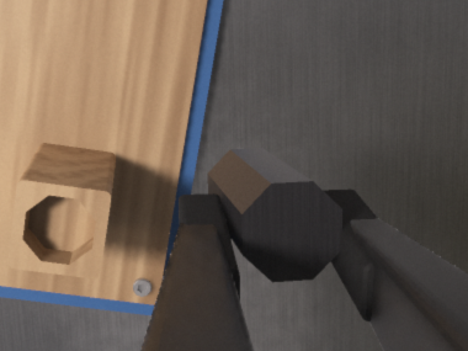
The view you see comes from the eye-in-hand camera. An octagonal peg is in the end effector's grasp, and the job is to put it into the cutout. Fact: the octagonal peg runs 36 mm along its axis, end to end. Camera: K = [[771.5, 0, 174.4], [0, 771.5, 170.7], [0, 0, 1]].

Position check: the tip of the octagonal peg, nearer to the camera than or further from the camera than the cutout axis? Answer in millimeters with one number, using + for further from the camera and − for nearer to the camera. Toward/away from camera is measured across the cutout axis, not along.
-15.8

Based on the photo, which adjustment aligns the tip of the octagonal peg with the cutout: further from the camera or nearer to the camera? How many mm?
15.8 mm further

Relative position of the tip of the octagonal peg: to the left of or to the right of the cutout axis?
right

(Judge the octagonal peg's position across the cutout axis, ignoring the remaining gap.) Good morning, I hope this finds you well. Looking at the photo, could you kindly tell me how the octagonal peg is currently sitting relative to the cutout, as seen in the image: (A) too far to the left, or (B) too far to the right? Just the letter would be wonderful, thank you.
B

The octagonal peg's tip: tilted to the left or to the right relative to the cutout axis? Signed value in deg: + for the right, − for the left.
-3.3

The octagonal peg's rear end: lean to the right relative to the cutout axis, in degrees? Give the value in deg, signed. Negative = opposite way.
+3.3

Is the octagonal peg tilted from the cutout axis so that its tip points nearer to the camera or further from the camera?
further

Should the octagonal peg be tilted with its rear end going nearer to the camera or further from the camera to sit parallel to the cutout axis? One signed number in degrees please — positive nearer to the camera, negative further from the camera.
-4.2
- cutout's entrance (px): (59, 230)
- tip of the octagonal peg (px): (246, 187)
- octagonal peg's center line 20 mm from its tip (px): (269, 209)
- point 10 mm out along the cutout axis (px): (54, 245)
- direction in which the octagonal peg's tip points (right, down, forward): [-0.10, -0.17, 0.98]
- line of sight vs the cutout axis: 19.3°
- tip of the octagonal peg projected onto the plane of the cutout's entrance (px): (231, 158)
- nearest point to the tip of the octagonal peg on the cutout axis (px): (46, 270)
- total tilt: 5.4°
